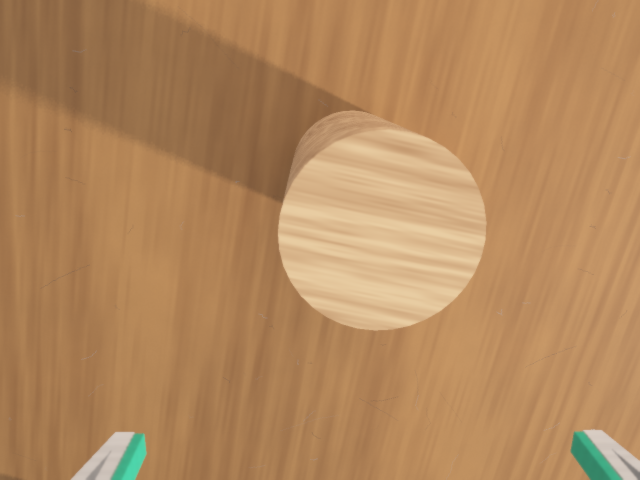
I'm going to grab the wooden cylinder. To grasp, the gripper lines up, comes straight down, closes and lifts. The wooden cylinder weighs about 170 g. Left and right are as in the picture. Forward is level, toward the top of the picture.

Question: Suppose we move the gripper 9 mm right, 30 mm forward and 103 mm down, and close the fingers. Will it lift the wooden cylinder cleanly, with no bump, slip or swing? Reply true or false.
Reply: true
